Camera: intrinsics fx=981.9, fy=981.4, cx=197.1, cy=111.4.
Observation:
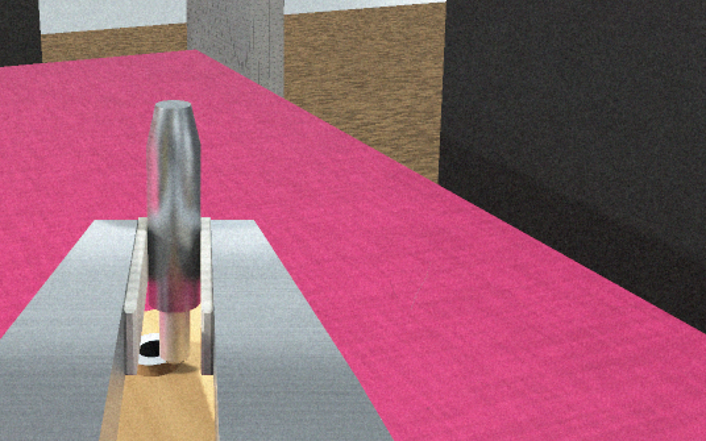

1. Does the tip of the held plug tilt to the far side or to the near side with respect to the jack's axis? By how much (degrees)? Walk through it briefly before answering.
If it were straight, the held plug would be seen about 60° from end-on
It's seen about 61° from end-on
Its rear end leans 61 - 60 = 1° to the far side, so its tip points to the near side
Final answer: near side, 1°
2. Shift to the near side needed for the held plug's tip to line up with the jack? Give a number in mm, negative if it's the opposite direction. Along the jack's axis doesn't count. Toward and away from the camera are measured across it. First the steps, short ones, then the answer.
Tip at (174, 358), jack at (154, 348)
Gap along the axis ≈ 1.9 mm
Pushed straight in, it lands at (176, 368)
Its miss has a component of 22.0 px to the near side
Scale that way ≈ 2.88 px/mm
Offset = 22.0 / 2.88 = 7.6 mm
Final answer: -7.6
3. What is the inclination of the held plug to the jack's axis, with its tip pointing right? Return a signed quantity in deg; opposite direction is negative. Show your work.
Tip at (174, 358)
30 mm back along its center line: (173, 197)
If it were straight, that would be at (157, 200)
The difference has a component of 17.0 px right
At about 5.94 px/mm, that's 17.0 / 5.94 = 2.9 mm
Its rear end leans asin(2.9 / 30) = 6° that way, so its tip points left
Final answer: -6
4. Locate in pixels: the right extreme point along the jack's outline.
(171, 346)
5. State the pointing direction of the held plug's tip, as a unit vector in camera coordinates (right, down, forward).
[0.00, 0.97, 0.25]
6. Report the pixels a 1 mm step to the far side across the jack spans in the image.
2.8
